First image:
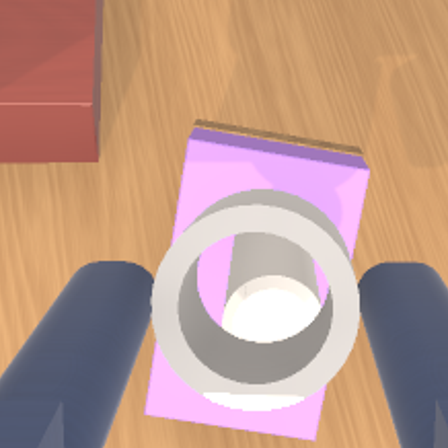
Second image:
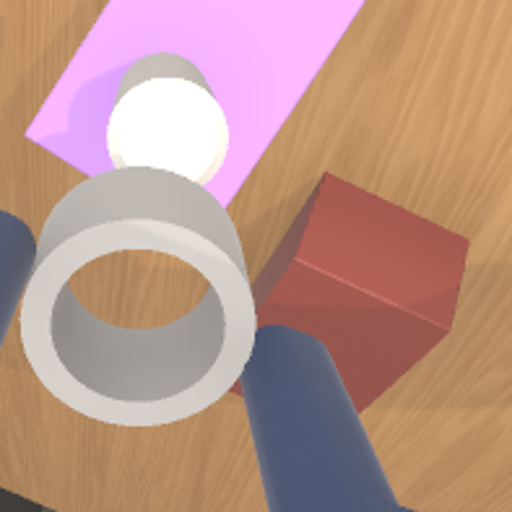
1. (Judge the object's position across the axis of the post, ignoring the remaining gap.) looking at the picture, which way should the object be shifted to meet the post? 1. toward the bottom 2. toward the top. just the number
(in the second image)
2
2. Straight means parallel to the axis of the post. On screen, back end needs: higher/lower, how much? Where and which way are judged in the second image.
Higher, 7°
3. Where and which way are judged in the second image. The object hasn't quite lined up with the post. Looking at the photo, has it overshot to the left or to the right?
It has overshot to the left.
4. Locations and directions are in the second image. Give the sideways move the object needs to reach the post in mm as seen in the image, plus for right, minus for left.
+4.6 mm
